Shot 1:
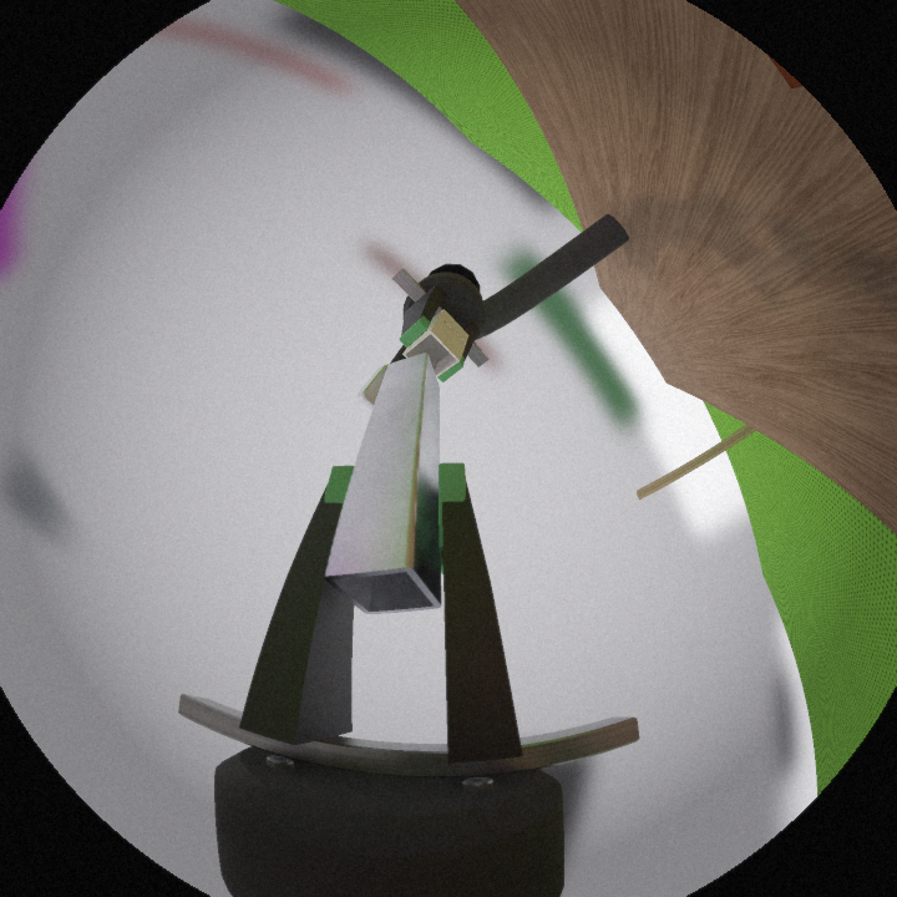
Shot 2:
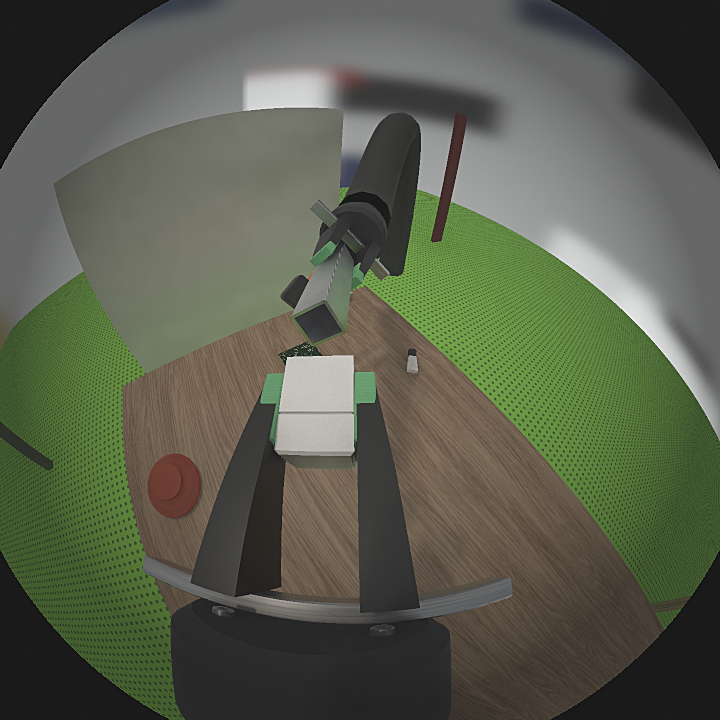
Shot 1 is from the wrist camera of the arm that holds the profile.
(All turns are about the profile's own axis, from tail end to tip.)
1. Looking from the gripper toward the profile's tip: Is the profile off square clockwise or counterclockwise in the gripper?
counterclockwise

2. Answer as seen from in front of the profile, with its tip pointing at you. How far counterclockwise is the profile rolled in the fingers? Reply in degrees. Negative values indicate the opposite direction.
-15
